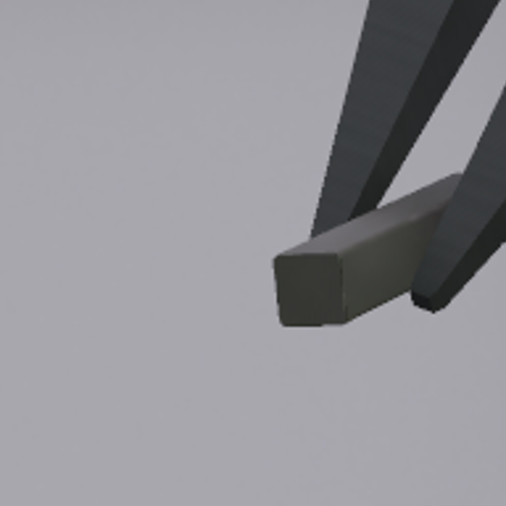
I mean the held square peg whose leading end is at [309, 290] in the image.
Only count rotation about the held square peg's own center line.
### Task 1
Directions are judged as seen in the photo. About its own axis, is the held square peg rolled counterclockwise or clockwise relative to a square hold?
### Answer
counterclockwise
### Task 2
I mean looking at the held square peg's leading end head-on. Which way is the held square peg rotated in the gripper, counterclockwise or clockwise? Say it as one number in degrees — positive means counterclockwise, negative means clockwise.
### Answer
23
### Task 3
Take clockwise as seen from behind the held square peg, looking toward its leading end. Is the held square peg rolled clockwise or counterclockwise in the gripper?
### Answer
clockwise
